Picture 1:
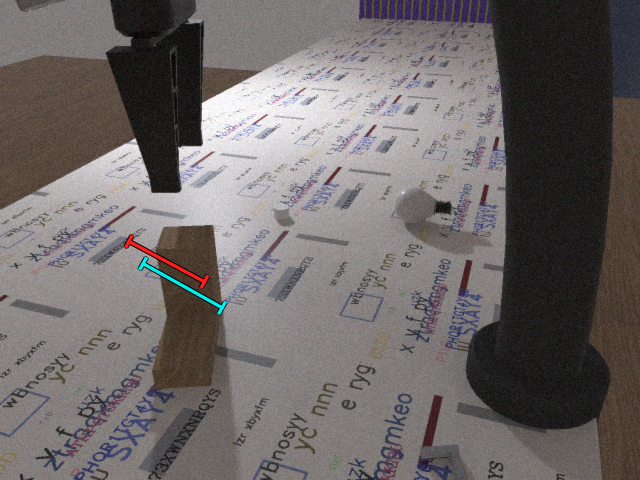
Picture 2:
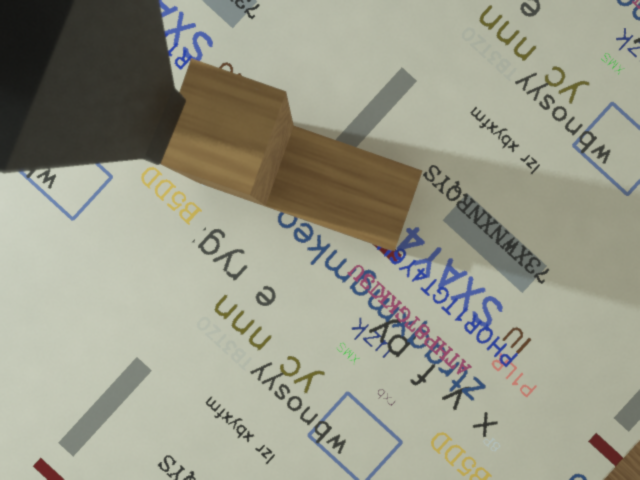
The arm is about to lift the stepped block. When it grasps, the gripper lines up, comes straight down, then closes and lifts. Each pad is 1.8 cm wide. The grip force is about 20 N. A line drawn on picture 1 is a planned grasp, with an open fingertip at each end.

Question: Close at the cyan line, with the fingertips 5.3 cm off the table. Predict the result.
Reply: It slips out as the fingers close.
